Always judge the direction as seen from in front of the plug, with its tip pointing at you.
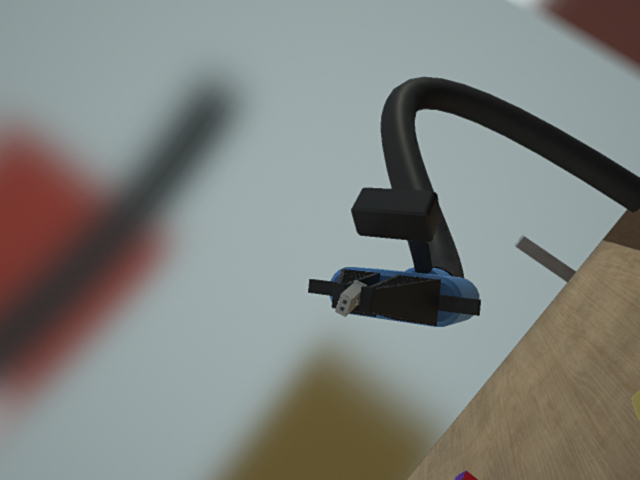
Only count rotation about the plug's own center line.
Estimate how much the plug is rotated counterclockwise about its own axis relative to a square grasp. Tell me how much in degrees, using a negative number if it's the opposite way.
-21
